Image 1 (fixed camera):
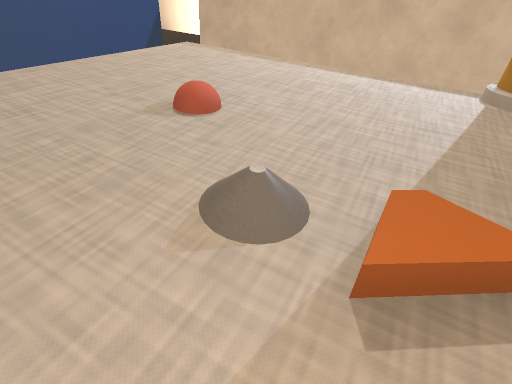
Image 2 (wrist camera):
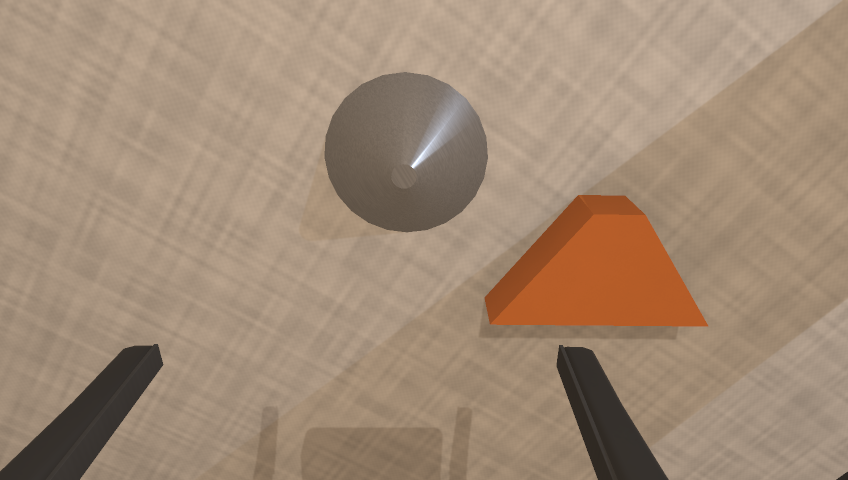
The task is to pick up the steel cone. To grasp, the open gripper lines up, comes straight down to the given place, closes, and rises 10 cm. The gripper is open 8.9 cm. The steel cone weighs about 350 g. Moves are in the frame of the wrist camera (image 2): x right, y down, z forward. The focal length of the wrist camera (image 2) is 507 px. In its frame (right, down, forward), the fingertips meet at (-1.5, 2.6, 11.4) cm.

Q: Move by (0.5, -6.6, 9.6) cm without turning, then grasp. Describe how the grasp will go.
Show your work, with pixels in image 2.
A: Open fingertips: (292, 142) and (507, 143)
Their height above the table: 1.4 cm
Way in: clear.
The fingers overlap it by 1.2 cm from their tips.
They meet a corner or a slope.
That's too steep for friction to hold.
Answer: It slips out of the fingers as they lift.

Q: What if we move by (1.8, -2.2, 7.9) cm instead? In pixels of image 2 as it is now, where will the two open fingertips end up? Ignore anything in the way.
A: (316, 248) and (550, 248)

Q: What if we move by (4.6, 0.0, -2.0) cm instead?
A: (352, 378) and (831, 379)
